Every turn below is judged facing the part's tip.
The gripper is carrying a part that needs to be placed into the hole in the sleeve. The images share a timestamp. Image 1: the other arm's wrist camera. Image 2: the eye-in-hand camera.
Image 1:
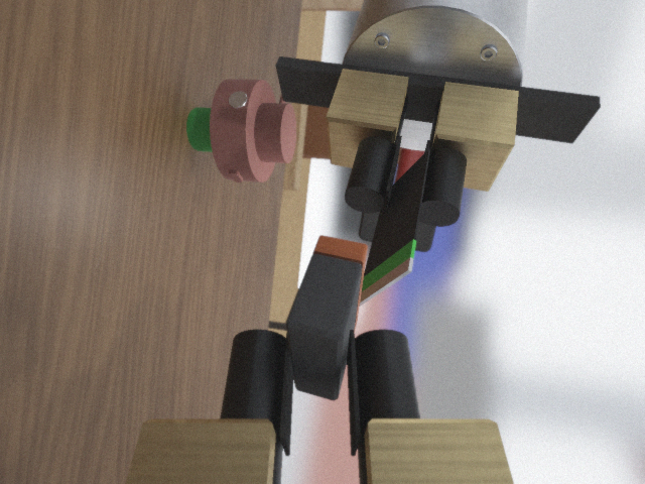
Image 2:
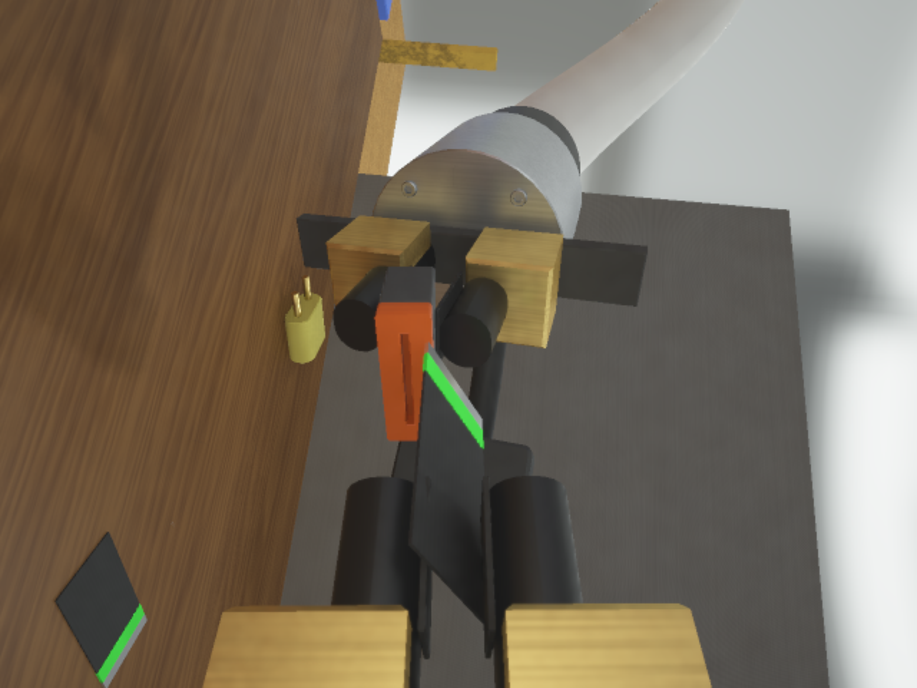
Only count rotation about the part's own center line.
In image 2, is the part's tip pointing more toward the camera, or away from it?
away
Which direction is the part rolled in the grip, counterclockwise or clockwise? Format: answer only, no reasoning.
clockwise
